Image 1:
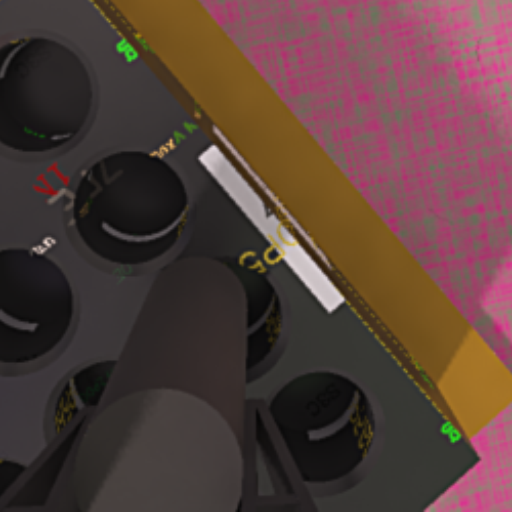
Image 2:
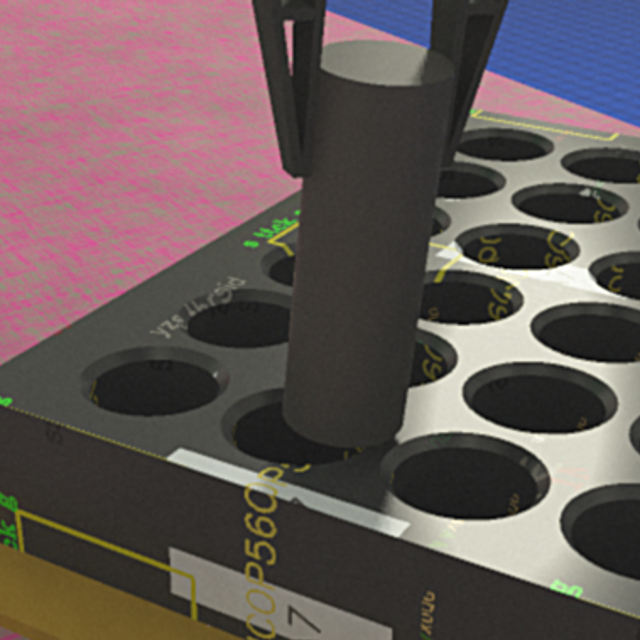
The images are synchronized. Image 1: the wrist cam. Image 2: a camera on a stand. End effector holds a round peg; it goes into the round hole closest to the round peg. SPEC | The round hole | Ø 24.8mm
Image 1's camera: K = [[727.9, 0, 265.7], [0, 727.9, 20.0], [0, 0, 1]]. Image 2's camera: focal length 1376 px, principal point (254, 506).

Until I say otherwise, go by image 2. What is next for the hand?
Swing the round peg's rear end 4° to the left and 2° further from the camera, pivoting on its tip. Shift the round peg 7.6 mm to the left and 2.1 mm further from the camera. Then slide it straight in.
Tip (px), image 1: (196, 307)
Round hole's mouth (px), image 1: (226, 322)
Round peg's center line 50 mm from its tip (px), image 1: (169, 426)
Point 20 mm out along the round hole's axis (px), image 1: (227, 366)
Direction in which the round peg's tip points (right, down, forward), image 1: [-0.02, 0.05, 1.00]
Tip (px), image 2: (343, 414)
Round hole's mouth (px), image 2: (300, 424)
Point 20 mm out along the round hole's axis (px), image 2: (301, 322)
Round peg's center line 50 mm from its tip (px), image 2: (374, 141)
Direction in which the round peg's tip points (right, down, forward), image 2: [-0.06, 0.81, 0.58]
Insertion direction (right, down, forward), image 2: [0.01, 0.84, 0.55]
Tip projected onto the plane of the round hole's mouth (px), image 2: (342, 430)
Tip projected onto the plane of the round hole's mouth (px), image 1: (197, 301)

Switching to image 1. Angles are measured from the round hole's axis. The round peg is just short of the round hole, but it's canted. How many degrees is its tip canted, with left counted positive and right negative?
-3°

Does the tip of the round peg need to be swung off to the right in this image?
No.

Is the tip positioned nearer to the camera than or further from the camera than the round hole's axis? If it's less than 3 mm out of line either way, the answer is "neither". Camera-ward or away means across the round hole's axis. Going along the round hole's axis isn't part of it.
Nearer

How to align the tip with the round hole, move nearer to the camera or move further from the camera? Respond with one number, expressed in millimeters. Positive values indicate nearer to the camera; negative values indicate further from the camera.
-4.6
